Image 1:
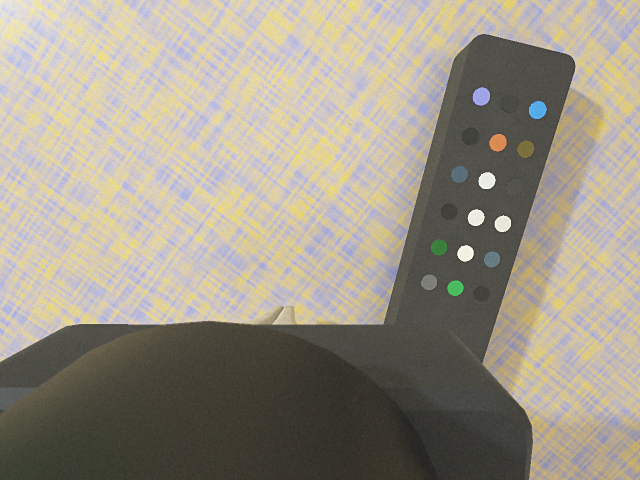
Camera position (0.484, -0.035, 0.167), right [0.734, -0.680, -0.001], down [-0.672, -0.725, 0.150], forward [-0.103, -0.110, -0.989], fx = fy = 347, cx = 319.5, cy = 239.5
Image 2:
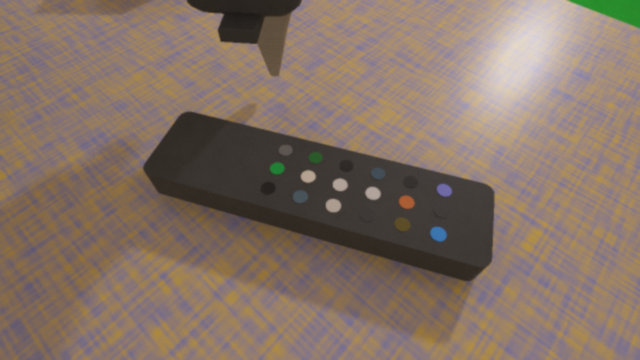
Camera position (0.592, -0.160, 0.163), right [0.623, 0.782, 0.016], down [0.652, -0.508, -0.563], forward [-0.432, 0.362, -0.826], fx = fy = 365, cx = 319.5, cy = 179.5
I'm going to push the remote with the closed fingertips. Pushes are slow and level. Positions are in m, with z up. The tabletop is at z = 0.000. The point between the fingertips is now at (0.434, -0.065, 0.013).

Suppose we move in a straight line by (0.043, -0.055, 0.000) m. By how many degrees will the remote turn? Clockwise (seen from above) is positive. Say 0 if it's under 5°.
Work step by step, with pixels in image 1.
The push goes from (284, 310) to (432, 334).
In image 1, it goes mostly right.
The center of mass is at (459, 241). Projected to the push's height, it's at (463, 242).
The push's line passes below the center of mass.
Pushing right, below the center of mass, turns it counterclockwise.
Answer: -14

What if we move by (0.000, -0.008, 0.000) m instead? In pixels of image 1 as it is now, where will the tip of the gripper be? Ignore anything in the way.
(296, 322)
